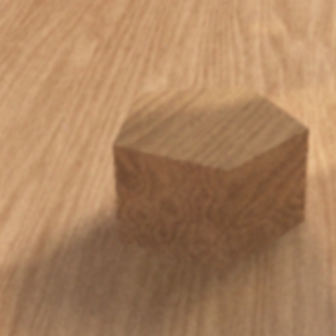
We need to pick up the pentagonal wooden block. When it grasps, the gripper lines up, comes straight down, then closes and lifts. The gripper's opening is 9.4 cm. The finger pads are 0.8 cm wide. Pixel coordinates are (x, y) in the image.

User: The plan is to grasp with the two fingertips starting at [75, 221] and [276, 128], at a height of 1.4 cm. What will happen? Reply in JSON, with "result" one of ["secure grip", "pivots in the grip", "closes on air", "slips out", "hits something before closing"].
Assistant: {"result": "secure grip"}
